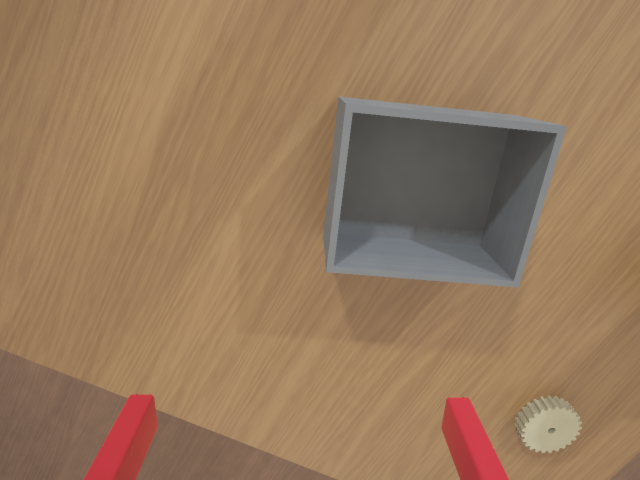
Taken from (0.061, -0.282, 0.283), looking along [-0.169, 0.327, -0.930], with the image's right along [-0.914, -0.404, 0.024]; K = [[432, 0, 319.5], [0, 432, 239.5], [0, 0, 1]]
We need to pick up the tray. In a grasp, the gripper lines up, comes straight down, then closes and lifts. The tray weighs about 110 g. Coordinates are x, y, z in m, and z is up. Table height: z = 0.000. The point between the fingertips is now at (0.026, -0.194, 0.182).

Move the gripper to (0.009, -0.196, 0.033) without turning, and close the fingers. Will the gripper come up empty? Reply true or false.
false

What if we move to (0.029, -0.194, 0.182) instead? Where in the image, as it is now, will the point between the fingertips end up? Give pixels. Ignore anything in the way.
(294, 405)

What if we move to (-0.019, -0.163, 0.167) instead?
(381, 477)

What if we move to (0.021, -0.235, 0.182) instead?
(377, 305)

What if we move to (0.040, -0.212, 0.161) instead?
(284, 306)

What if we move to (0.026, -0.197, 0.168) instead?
(306, 371)

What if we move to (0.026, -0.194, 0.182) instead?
(301, 410)
